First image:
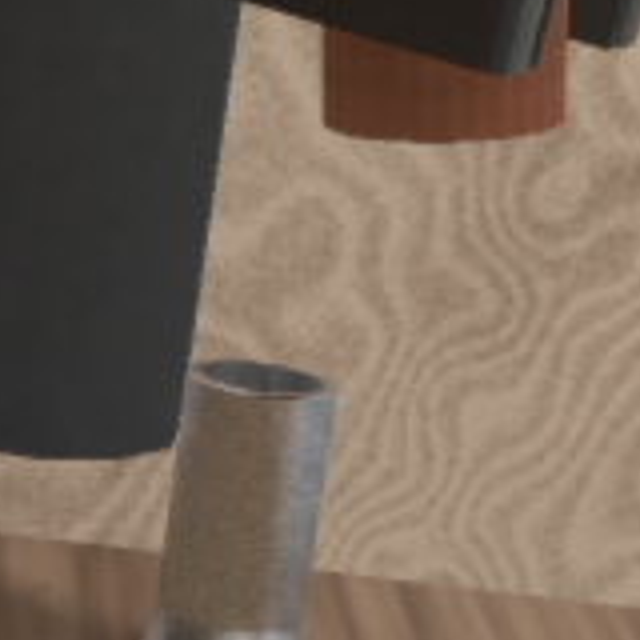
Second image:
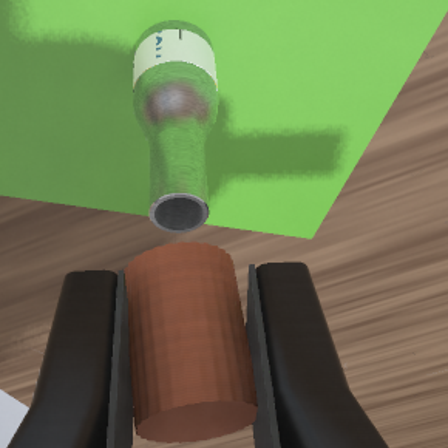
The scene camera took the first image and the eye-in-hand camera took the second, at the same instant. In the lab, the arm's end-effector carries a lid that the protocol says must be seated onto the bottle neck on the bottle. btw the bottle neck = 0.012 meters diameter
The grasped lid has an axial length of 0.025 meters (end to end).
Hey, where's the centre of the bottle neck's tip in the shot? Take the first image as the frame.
[263, 377]

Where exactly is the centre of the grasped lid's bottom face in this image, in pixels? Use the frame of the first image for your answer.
[443, 121]

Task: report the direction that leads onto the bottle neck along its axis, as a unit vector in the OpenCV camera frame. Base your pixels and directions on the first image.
[-0.13, 0.92, 0.36]

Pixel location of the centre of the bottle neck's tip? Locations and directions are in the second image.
[179, 214]

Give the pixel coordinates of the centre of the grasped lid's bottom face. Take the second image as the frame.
[178, 270]

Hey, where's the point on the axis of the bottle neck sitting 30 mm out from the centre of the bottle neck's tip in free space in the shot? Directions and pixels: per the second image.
[183, 349]

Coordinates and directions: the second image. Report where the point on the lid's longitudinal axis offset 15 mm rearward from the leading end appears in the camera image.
[190, 358]

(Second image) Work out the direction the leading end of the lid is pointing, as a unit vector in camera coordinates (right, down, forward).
[-0.14, -0.79, 0.60]

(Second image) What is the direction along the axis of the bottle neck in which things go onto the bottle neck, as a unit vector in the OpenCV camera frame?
[-0.05, -0.70, 0.71]

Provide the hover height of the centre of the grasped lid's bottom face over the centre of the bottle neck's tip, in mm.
22.0

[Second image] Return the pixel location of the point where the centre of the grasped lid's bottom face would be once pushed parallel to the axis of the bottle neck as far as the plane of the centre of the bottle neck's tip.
[176, 175]

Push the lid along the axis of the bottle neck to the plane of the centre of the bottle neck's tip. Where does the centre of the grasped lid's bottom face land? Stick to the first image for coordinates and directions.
[396, 407]

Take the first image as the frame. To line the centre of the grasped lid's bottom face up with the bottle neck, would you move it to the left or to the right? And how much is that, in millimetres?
10.6 mm left

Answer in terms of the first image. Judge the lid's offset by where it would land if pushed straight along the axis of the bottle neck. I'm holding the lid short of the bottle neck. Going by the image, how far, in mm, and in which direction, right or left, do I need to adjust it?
10.6 mm, left

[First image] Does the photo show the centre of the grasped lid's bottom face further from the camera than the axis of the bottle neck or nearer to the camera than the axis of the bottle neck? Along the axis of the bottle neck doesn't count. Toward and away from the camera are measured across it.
nearer

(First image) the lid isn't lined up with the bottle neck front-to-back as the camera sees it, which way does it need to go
back, away from the camera

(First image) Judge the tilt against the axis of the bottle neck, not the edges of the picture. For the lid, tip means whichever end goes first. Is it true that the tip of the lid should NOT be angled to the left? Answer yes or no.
no

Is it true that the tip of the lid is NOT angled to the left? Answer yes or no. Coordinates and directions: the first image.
yes
